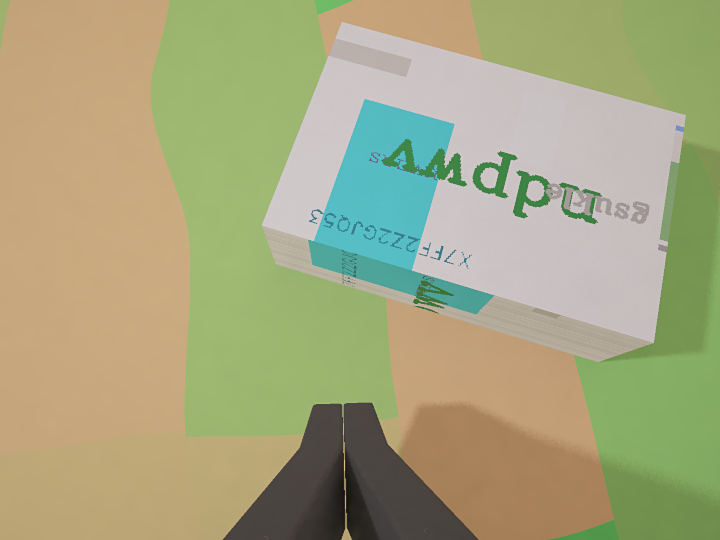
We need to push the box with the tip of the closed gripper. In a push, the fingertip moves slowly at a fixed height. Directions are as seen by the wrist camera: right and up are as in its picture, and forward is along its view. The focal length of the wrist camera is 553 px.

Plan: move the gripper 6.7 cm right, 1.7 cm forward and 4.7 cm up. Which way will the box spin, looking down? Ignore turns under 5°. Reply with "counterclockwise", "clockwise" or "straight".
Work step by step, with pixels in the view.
The push goes from (343, 442) to (586, 253).
In the view, it goes mostly right.
The center of mass is at (470, 193). Projected to the push's height, it's at (479, 176).
The push's line passes below the center of mass.
Pushing right, below the center of mass, turns it counterclockwise.
Answer: counterclockwise
